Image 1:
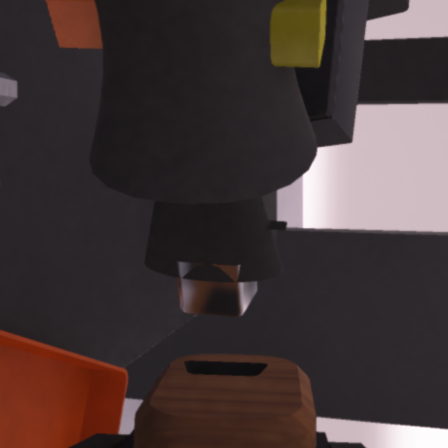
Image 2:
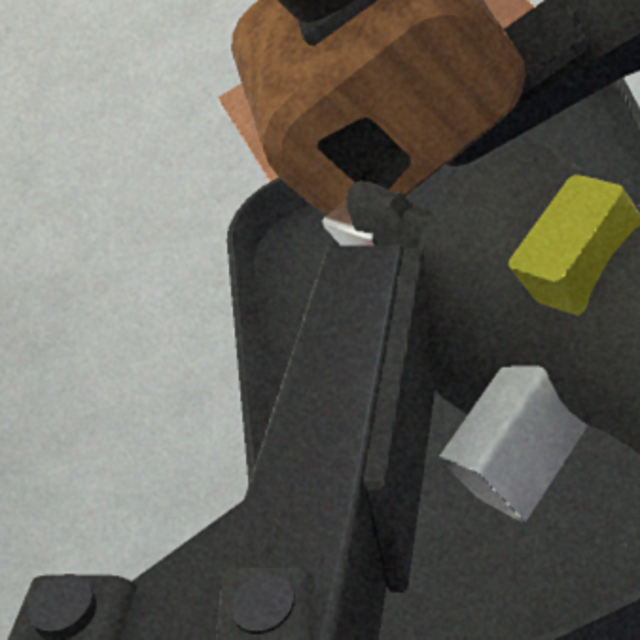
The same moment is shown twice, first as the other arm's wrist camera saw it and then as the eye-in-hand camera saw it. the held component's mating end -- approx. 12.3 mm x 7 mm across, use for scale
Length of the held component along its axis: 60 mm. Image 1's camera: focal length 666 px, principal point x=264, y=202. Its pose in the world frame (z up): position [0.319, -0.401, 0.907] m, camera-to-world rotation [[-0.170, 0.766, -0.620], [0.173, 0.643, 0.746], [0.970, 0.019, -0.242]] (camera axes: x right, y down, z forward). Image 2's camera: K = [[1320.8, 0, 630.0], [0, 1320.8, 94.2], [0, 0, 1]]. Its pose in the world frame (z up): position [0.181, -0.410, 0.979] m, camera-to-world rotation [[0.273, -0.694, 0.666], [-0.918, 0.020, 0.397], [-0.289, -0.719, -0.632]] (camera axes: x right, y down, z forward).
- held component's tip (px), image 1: x=215, y=300
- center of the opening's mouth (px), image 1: x=224, y=368
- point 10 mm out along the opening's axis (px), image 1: x=226, y=301
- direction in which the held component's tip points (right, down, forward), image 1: [0.01, 0.85, 0.53]
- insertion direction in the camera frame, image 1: [-0.03, 1.00, 0.02]
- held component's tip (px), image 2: x=363, y=231
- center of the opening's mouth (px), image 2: x=368, y=156
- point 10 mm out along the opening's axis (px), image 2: x=387, y=200
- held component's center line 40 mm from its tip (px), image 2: x=603, y=310
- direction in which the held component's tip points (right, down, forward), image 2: [-0.75, -0.14, 0.65]
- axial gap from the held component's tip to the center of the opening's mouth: 0.9 cm
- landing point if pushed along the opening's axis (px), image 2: x=347, y=190
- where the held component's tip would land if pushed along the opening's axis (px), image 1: x=213, y=359
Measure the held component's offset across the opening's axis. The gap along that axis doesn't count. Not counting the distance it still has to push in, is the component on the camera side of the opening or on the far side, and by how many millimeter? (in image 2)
On the far side, 4 mm.
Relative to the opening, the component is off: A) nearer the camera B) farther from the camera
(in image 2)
B
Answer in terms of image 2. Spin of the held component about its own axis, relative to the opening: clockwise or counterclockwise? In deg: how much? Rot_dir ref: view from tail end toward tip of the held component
clockwise, 7°
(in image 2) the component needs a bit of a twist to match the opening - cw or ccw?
ccw
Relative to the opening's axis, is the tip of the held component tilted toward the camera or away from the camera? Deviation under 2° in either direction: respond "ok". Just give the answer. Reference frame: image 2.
away
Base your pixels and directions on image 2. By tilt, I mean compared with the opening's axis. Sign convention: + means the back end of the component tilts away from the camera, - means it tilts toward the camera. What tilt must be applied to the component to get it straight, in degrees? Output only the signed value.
+9
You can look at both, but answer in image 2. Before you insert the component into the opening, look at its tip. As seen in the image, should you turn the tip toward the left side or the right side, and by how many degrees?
The right side, 29 degrees
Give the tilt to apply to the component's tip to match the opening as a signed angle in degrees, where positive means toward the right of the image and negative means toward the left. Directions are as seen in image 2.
+29°
